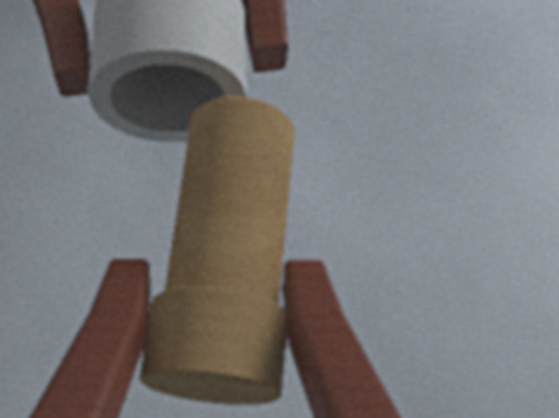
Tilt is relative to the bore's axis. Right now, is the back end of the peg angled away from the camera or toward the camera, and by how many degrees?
Away from the camera, 2 degrees
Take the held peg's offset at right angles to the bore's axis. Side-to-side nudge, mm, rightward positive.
-17 mm
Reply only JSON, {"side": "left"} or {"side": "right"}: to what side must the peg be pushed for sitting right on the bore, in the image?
{"side": "left"}
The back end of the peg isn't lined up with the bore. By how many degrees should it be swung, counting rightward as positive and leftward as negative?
+7°
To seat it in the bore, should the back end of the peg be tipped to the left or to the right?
right
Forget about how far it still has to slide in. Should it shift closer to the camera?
No
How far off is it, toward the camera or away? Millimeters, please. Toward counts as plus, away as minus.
+4 mm
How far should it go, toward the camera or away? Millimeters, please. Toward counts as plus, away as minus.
-4 mm
